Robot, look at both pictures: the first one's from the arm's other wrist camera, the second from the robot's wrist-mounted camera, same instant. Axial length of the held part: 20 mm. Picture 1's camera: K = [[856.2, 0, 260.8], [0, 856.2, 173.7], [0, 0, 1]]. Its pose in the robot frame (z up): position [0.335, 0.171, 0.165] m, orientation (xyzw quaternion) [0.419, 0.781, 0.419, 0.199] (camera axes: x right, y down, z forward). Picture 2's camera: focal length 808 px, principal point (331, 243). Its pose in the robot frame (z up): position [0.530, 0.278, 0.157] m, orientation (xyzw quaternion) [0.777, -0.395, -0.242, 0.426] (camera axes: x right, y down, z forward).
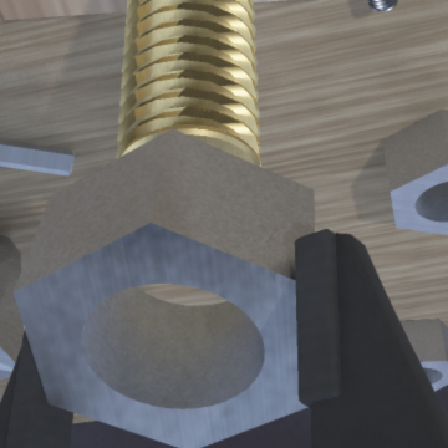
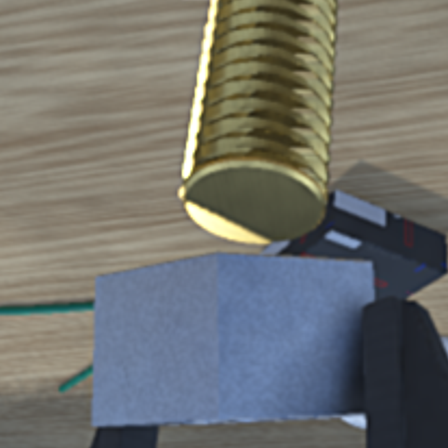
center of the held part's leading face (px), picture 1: (189, 248)
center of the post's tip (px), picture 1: (189, 175)
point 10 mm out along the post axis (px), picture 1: (189, 228)
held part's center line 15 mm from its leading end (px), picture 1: (177, 320)
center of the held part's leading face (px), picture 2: (245, 281)
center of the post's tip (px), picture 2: (254, 207)
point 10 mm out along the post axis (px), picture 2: (248, 262)
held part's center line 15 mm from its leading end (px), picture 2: (247, 382)
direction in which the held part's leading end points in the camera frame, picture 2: [-0.04, -0.97, 0.22]
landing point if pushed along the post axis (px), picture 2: (253, 207)
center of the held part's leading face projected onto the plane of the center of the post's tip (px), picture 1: (190, 175)

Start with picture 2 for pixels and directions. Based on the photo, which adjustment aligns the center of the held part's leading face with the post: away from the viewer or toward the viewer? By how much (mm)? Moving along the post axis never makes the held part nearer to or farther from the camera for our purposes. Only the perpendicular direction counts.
0 mm

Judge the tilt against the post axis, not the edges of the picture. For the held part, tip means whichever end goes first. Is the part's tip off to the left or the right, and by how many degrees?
The left, 7°

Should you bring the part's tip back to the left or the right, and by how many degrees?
The right, 7°

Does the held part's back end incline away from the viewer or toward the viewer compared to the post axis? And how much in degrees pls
away, 18°

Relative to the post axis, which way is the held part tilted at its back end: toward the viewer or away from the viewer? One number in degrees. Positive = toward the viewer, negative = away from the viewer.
-18

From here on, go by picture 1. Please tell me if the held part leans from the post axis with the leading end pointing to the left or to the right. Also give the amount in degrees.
right, 6°

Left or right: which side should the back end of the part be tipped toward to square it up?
Right
